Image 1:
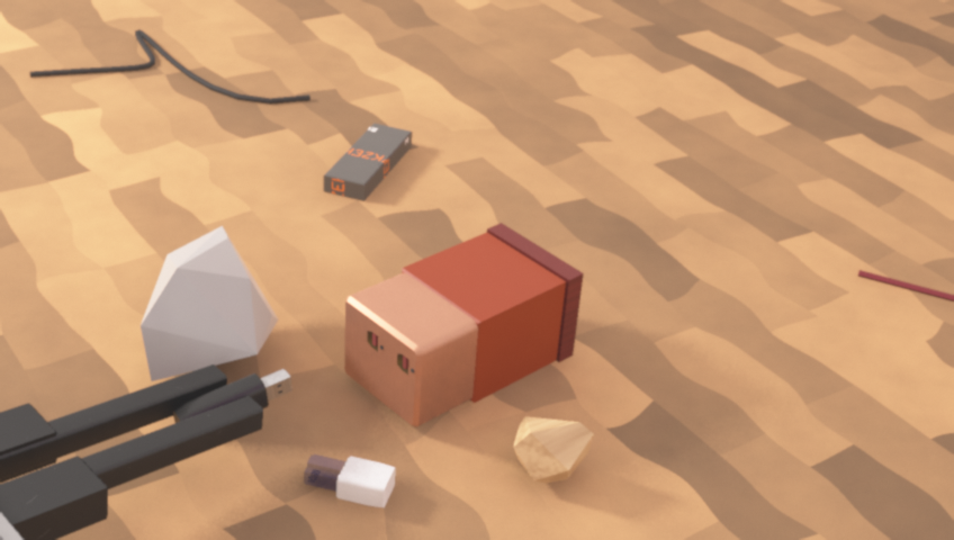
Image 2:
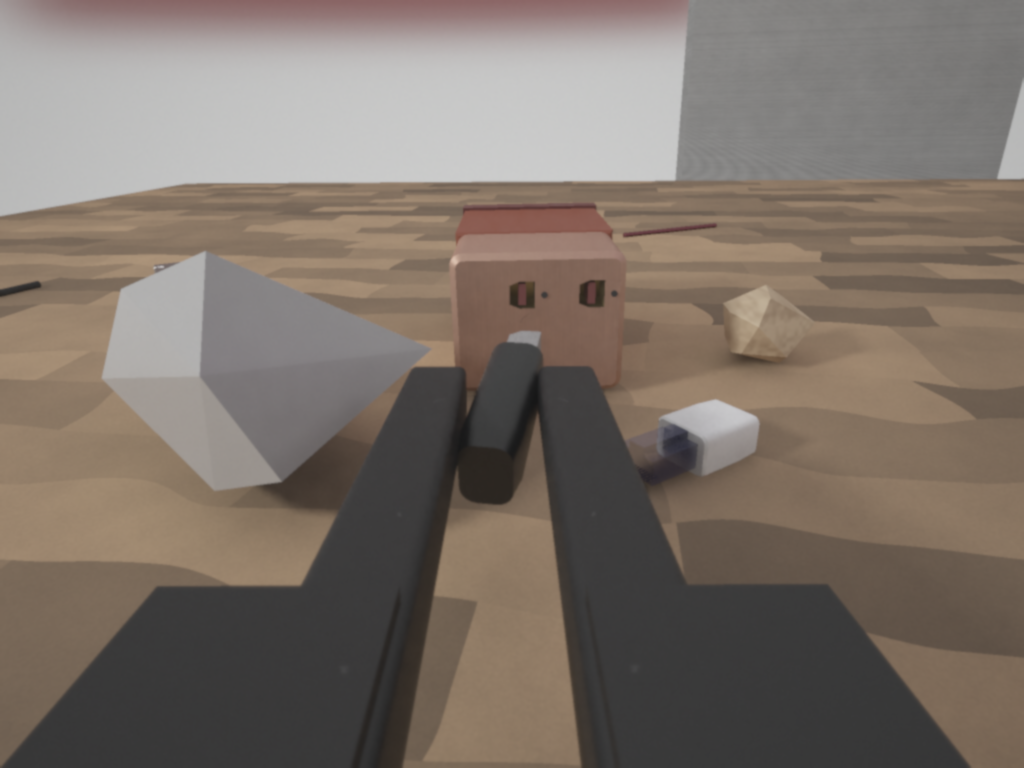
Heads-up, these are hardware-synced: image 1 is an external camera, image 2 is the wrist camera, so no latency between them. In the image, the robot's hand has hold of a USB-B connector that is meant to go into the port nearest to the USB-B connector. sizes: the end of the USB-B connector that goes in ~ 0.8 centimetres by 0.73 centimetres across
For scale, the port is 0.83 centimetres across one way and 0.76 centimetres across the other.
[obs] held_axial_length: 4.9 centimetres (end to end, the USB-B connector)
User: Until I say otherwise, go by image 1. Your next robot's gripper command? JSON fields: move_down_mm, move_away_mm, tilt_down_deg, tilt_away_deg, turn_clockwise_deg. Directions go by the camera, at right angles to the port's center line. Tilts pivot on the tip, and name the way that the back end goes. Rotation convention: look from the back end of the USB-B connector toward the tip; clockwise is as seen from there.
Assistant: {"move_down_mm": 0.0, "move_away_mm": 0.0, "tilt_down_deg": 1, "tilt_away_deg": -12, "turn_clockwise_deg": -1}
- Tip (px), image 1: (288, 378)
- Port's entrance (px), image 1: (372, 340)
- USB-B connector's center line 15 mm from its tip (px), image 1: (255, 392)
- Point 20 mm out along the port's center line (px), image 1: (335, 356)
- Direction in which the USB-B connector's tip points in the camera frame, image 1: [0.84, -0.35, 0.41]
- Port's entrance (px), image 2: (522, 295)
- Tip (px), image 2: (525, 345)
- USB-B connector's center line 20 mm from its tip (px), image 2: (512, 389)
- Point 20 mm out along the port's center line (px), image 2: (523, 314)
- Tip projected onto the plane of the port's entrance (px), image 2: (522, 295)
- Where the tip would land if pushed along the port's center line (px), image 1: (372, 340)
